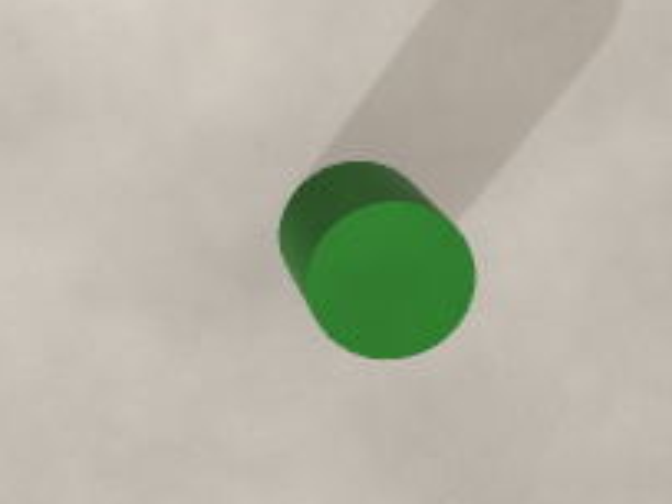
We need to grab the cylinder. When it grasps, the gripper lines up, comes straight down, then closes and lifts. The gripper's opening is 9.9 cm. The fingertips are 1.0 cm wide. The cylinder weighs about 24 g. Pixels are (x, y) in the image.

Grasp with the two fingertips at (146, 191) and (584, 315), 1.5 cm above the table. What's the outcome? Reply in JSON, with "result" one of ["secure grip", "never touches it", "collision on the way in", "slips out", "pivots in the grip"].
{"result": "secure grip"}
